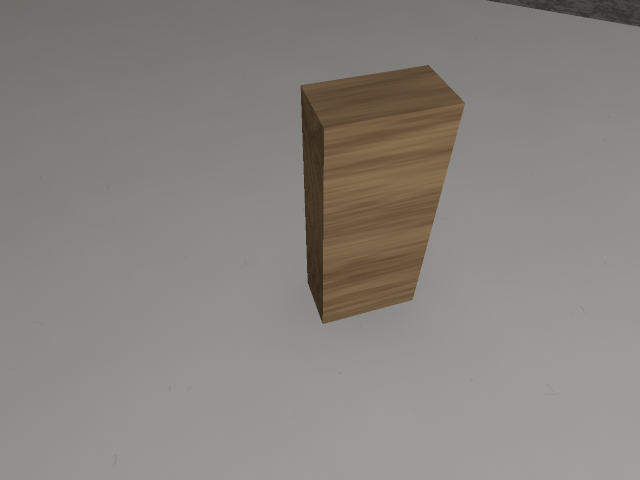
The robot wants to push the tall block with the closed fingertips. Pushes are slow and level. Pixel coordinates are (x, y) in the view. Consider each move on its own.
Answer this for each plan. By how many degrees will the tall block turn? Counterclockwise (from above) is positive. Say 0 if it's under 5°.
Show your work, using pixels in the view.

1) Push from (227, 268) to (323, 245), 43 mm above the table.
Center of mass: (367, 213)
The line of the push goes through the center of mass.
That leaves almost no lever to turn it.
Answer: 0

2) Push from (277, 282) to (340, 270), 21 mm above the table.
Center of mass: (367, 213)
The line of the push goes through the center of mass.
That leaves almost no lever to turn it.
Answer: 0
